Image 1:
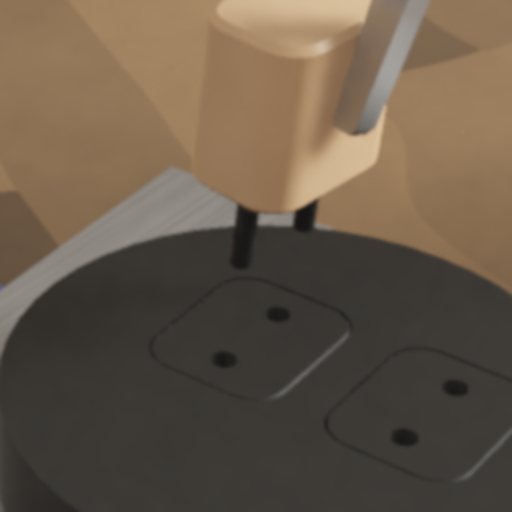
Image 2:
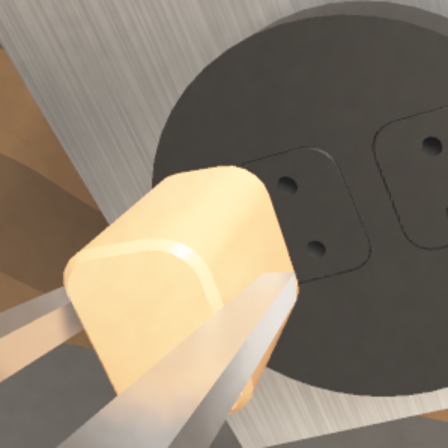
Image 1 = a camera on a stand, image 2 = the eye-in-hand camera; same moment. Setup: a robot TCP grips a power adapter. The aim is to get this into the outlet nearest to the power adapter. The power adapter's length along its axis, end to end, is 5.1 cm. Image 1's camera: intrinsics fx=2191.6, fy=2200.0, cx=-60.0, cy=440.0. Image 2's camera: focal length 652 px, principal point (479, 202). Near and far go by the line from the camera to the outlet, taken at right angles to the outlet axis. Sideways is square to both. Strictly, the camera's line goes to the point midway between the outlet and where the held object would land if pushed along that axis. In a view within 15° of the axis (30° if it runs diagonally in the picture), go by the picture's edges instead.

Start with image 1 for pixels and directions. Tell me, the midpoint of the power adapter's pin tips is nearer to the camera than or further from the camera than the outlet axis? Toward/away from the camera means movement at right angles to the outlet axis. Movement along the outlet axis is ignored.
further

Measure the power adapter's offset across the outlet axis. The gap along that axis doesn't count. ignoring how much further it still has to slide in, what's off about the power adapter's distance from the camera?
it's too far

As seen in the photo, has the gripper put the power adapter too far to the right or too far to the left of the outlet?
It has put it too far to the right.

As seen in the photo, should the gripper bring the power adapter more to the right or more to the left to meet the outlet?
It should bring it more to the left.

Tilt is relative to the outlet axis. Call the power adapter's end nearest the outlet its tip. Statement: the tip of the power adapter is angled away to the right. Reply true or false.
false

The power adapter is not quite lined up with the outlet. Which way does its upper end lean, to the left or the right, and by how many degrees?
To the right, 2°

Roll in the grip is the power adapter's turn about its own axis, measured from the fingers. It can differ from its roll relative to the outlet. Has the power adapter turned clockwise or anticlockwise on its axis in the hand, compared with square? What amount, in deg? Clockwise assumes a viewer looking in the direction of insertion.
anticlockwise, 10 degrees

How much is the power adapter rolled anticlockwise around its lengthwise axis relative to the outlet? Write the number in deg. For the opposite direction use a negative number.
-7

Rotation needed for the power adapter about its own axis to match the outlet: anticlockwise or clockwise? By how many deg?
anticlockwise, 7 degrees

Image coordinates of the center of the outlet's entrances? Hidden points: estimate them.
(251, 336)

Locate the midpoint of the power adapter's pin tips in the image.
(272, 246)

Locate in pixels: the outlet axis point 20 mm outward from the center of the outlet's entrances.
(259, 248)

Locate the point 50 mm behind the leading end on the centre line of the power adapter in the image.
(306, 8)

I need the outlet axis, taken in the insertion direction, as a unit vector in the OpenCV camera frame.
[0.01, 0.79, 0.61]

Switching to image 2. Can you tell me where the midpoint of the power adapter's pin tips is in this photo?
(256, 210)

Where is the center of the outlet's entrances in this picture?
(301, 218)

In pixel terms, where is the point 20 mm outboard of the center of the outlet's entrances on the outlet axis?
(278, 257)

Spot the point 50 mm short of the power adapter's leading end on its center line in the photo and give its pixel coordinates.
(161, 338)

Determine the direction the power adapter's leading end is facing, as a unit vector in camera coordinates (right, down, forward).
[0.00, -0.40, 0.91]

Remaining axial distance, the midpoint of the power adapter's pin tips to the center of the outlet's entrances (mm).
13.9 mm

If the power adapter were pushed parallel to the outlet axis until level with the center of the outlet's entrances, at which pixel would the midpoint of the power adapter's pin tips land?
(274, 186)

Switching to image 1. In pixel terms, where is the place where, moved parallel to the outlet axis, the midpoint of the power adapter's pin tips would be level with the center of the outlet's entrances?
(266, 306)

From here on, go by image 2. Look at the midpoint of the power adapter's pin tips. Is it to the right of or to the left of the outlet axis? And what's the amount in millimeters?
left, 10.1 mm
